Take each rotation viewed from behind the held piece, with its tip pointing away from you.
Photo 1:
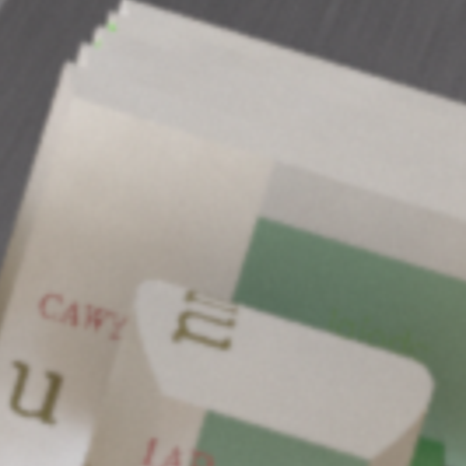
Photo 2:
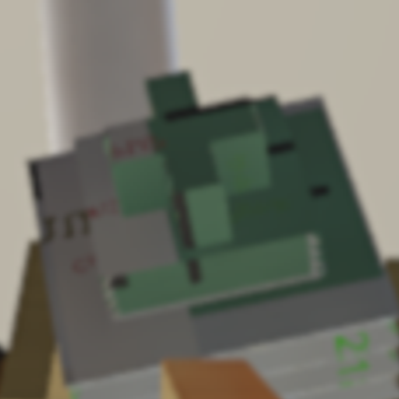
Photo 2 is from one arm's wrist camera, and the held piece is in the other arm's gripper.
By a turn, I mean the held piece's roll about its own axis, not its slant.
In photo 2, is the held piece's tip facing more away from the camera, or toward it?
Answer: Toward
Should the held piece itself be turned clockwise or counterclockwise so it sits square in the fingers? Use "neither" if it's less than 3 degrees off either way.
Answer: Counterclockwise
